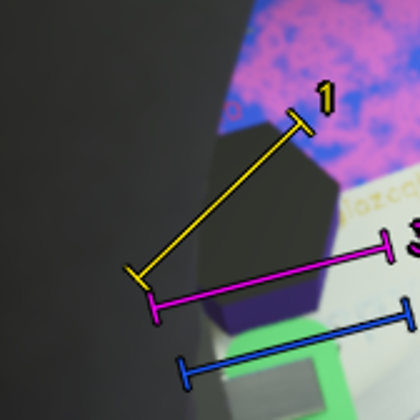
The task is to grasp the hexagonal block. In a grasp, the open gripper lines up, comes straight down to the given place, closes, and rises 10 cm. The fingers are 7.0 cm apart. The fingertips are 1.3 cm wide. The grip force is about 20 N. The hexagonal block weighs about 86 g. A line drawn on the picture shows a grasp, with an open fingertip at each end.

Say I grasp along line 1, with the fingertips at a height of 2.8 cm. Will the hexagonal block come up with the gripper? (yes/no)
yes
